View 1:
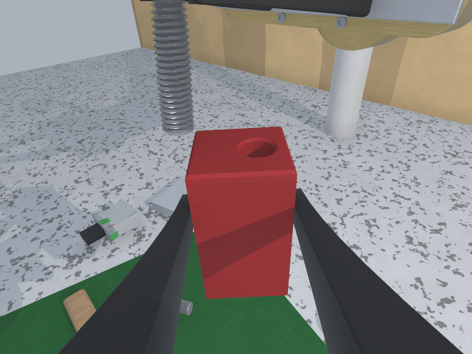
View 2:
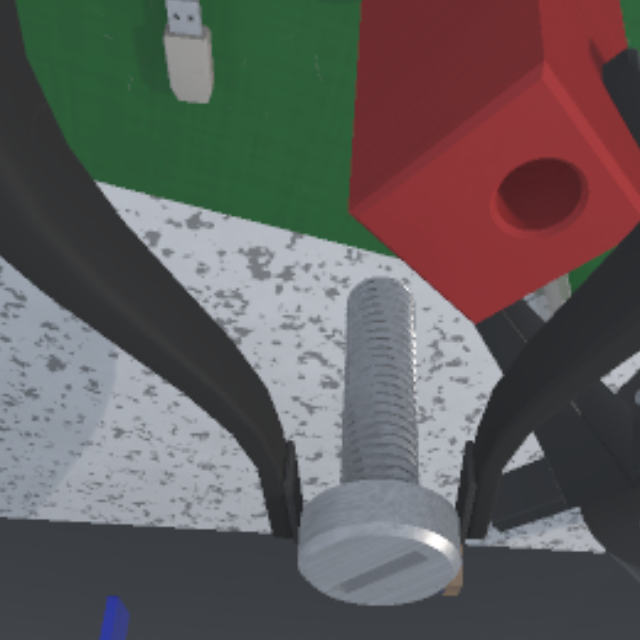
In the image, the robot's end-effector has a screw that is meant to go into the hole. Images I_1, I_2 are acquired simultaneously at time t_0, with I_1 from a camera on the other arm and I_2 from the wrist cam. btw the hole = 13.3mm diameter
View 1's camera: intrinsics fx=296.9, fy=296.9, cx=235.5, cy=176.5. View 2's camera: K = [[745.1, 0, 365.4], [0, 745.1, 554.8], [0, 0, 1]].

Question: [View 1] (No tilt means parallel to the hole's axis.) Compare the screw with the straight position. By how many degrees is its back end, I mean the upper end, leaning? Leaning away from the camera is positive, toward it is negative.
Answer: +3°

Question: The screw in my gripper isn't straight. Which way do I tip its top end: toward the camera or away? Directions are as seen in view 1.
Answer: Toward the camera.

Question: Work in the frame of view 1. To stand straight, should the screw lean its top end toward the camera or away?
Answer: toward

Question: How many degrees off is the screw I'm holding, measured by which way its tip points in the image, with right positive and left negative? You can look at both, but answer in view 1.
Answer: -5°

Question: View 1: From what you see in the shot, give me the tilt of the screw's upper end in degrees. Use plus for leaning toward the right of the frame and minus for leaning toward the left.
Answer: 5°

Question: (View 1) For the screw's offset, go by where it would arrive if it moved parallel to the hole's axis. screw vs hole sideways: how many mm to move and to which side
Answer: 28 mm, right

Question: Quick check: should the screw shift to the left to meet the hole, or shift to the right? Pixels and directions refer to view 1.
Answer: It should shift to the right.

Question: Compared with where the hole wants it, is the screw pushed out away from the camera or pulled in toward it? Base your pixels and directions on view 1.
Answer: Pushed out

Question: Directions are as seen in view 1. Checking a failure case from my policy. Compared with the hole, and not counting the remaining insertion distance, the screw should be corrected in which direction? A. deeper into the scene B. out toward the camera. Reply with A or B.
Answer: B

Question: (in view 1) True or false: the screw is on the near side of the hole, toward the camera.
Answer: False
